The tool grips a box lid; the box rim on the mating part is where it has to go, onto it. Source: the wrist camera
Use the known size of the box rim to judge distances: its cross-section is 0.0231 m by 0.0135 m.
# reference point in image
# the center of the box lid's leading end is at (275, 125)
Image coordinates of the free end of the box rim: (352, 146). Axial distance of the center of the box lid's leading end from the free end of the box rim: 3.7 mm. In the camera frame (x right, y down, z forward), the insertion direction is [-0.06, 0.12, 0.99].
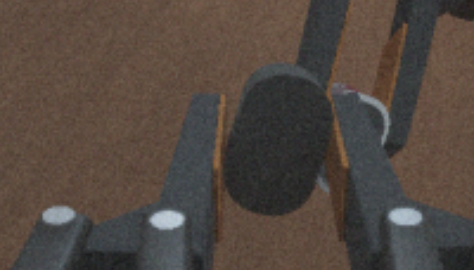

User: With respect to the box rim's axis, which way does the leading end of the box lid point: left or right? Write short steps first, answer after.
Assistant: Leading end at (275, 125)
20 mm back along its center line: (278, 146)
If it were straight, that would be at (287, 137)
The difference has a component of 8.9 px left
At about 5.45 px/mm, that's 8.9 / 5.45 = 1.6 mm
Its rear end leans asin(1.6 / 20) = 5° that way, so its leading end points right
Answer: Right
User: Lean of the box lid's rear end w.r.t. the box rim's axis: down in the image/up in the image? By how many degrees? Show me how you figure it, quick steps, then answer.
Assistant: Leading end at (275, 125)
20 mm back along its center line: (278, 146)
If it were straight, that would be at (287, 137)
The difference has a component of 8.3 px down in the image
At about 5.37 px/mm, that's 8.3 / 5.37 = 1.5 mm
Its rear end leans asin(1.5 / 20) = 4° that way, so its leading end points up in the image
Answer: 4° down
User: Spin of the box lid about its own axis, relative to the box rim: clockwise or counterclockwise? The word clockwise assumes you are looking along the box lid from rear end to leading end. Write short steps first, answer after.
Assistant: Across its leading end, its midline runs from (235, 114) to (314, 136)
Matched to the box rim, that would run from (235, 112) to (314, 137)
So it's rolled about 2° counterclockwise
Answer: Counterclockwise
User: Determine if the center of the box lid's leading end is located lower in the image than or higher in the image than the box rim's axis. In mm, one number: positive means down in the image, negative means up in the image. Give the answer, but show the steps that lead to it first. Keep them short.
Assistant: Leading end at (275, 125), box rim at (352, 146)
Gap along the axis ≈ 3.7 mm
Pushed straight on, it lands at (273, 123)
Its miss has a component of 24.9 px up in the image
Scale that way ≈ 4.55 px/mm
Offset = 24.9 / 4.55 = 5.5 mm
Answer: -5.5
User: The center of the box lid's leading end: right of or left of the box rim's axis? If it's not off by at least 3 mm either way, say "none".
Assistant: Left
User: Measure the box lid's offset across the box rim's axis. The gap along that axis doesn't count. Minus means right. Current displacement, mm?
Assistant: 17.3 mm
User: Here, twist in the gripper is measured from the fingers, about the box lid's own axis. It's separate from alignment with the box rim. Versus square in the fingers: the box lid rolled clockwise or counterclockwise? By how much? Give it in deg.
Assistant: 16° clockwise
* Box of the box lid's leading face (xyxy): [227, 62, 323, 186]
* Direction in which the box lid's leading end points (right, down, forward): [0.02, 0.04, 1.00]
